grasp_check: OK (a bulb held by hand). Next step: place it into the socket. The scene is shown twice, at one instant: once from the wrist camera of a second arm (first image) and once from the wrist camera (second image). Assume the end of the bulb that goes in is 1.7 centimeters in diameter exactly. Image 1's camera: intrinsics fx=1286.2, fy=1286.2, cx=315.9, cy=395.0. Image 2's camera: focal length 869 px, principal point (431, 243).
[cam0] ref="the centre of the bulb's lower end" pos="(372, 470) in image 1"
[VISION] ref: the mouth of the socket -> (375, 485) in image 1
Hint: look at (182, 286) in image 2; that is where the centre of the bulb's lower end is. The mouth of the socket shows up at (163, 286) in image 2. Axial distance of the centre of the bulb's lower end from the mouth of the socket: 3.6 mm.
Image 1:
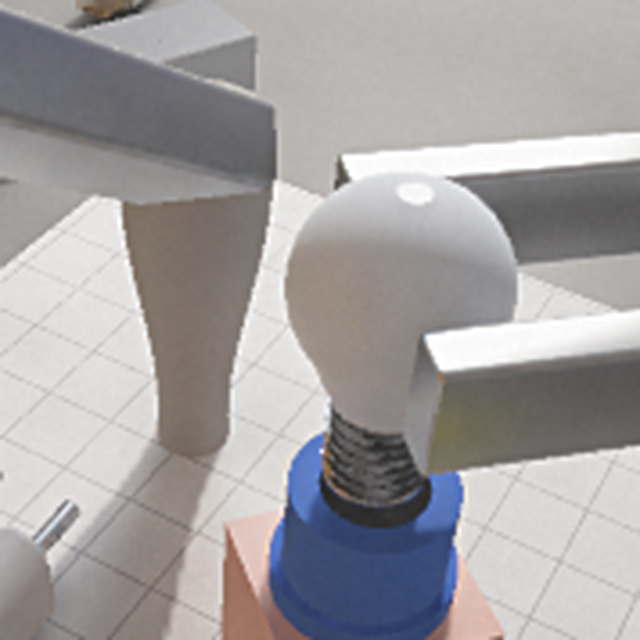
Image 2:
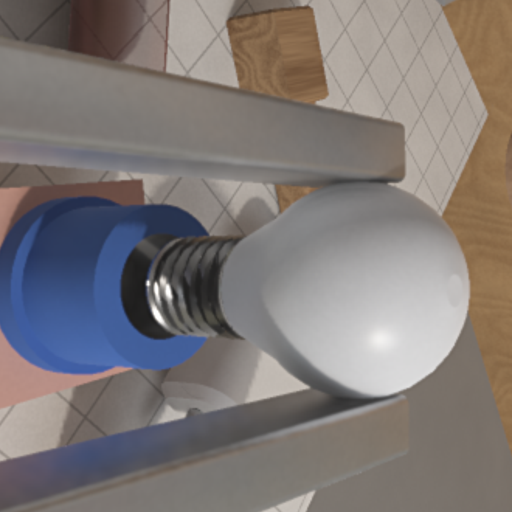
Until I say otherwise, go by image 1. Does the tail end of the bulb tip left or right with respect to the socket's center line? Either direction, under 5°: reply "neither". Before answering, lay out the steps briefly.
Leading end at (372, 470)
50 mm back along its center line: (412, 208)
If it were straight, that would be at (413, 208)
The difference has a component of 0.2 px left
At about 7.72 px/mm, that's 0.2 / 7.72 = 0.0 mm
Its tail end leans asin(0.0 / 50) = 0° that way
Answer: neither
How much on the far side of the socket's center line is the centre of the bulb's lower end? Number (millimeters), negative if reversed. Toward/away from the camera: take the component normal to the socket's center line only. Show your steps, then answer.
Image 1: leading end at (372, 470), socket at (375, 485)
Image 2: leading end at (182, 286), socket at (163, 286)
Let g be the gap along the axis, d the offset away from image 1's camera, and s the offset to the right in image 1
s ≈ -0.8 mm
In image 1 it looks 2.1 mm out along the axis: 0.68 g + 0.73 d = 2.1
In image 2 it looks 3.1 mm out along the axis: 0.68 g - 0.24 d - 0.7 s = 3.1
Solving: g = 3.6 mm, d = -0.5 mm
Answer: -0.5
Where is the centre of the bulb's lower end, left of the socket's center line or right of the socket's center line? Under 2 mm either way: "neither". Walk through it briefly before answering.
Leading end at (372, 470), socket at (375, 485)
Gap along the axis ≈ 3.6 mm
Pushed straight in, it lands at (370, 486)
Its miss has a component of 5.1 px left
Scale that way ≈ 6.32 px/mm
Offset = 5.1 / 6.32 = 0.8 mm
Answer: neither
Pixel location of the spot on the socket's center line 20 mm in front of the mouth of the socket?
(390, 394)
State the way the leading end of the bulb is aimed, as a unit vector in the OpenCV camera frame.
[-0.07, 0.72, 0.69]
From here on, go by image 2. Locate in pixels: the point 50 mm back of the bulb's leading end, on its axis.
(439, 290)
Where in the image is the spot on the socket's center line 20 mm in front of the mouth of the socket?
(252, 288)
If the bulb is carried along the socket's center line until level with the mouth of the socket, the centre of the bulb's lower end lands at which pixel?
(167, 285)
